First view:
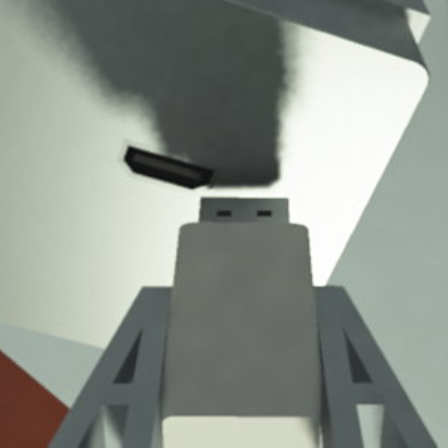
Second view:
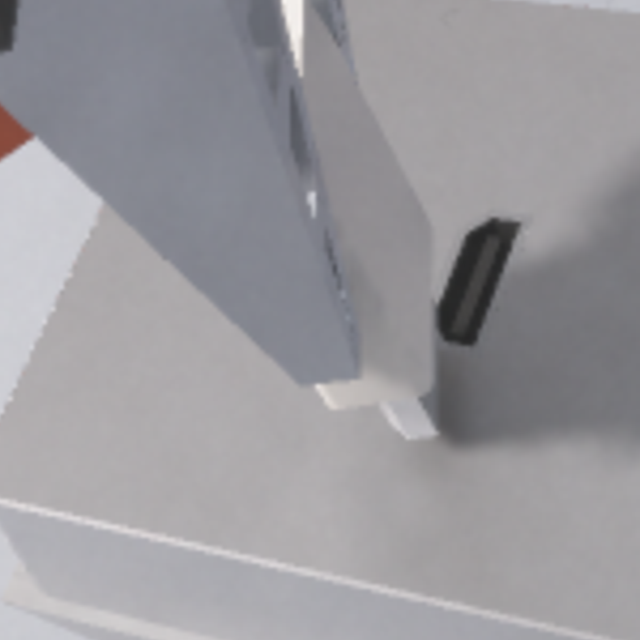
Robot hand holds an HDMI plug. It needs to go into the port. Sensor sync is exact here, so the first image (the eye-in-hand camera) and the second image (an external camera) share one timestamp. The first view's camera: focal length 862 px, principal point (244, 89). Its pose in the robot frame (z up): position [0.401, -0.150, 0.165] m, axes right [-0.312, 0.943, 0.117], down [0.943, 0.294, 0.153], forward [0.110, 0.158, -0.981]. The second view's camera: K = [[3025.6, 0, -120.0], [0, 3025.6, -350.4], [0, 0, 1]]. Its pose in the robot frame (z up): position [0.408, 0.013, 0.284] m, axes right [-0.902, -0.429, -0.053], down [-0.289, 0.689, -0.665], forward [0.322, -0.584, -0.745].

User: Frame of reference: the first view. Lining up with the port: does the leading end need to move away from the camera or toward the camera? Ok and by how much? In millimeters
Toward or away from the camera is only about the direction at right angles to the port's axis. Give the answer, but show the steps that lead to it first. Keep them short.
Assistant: The first view: leading end at (244, 206), port at (167, 169)
The second view: leading end at (414, 374), port at (474, 279)
Let g be the gap along the axis, d the offset away from the first view's camera, and s the offset to the right in the first view
s ≈ 12.7 mm
In the first view it looks 4.2 mm out along the axis: 0.56 g + 0.83 d - 0.07 s = 4.2
In the second view it looks -8.2 mm across the axis (right is positive): -0.93 d - 0.37 s = -8.2
Solving: g = 3.5 mm, d = 3.8 mm
Answer: toward, 3.8 mm
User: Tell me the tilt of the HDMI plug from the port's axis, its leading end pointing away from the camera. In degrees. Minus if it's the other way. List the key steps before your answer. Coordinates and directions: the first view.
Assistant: If it were straight, the HDMI plug would be seen about 36° from end-on
It's seen about 40° from end-on
Its back end leans 40 - 36 = 4° away from the camera, so its leading end points toward the camera
Answer: -4
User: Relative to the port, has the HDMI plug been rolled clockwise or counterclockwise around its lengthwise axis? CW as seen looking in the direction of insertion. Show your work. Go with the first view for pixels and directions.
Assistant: Across its leading end, its midline runs from (200, 206) to (288, 207)
Matched to the port, that would run from (202, 195) to (285, 218)
So it's rolled about 19° counterclockwise
Answer: counterclockwise
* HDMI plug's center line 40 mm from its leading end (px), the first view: (241, 423)
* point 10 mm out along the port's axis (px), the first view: (161, 207)
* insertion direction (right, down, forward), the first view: [0.00, -0.47, 0.88]
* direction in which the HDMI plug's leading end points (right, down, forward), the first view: [0.01, -0.53, 0.85]
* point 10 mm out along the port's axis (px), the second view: (446, 214)
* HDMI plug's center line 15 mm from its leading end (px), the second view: (359, 275)
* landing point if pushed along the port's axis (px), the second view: (424, 396)
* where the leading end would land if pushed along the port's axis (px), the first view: (244, 194)
